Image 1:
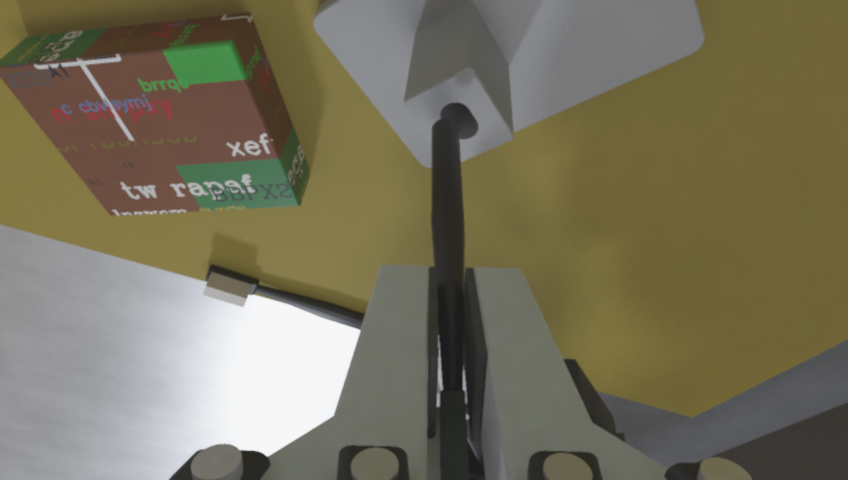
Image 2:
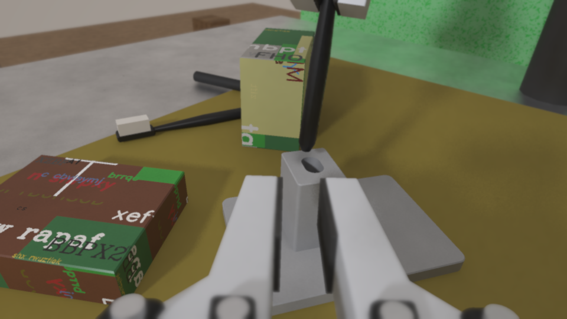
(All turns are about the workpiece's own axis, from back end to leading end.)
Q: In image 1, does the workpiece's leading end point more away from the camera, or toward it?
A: away

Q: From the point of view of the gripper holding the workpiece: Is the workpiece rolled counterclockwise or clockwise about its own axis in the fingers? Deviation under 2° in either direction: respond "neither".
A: counterclockwise
